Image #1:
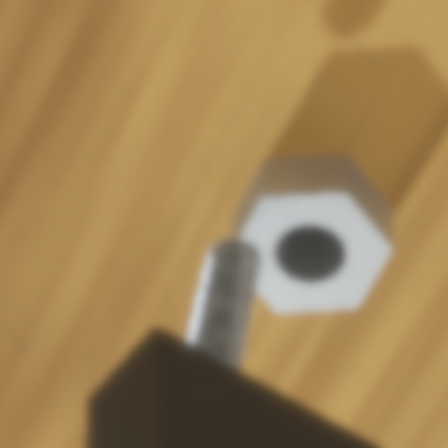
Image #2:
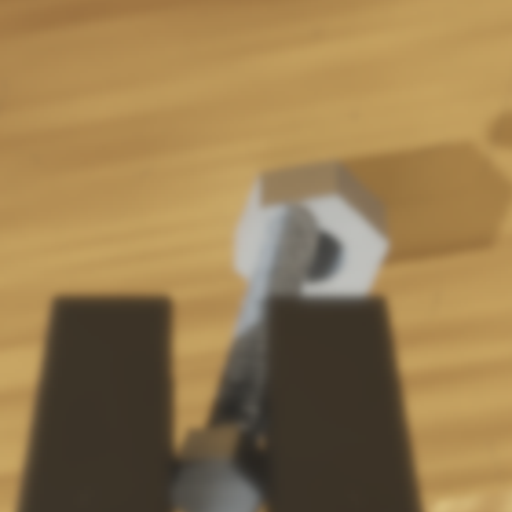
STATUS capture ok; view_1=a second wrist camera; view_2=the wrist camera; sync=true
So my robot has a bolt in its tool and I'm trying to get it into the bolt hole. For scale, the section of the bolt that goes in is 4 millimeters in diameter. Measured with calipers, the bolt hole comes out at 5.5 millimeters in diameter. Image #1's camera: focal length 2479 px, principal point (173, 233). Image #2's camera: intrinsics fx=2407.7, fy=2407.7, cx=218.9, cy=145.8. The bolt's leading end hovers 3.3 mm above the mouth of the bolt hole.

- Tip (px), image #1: (236, 254)
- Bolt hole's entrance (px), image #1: (310, 254)
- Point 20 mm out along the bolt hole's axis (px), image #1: (301, 428)
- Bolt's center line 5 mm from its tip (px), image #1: (225, 303)
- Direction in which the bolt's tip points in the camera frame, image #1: [0.17, -0.69, 0.70]
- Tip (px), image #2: (295, 222)
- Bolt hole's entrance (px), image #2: (311, 256)
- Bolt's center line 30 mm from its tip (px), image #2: (218, 481)
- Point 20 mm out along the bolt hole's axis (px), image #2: (315, 419)
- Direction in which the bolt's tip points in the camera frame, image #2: [0.19, -0.54, 0.82]
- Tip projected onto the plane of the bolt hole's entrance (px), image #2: (294, 198)
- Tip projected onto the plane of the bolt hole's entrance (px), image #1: (238, 228)
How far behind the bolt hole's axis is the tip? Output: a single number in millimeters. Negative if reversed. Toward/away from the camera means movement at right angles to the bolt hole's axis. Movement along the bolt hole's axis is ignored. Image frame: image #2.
-5.6
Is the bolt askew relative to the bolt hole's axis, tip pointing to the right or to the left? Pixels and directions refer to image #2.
Right
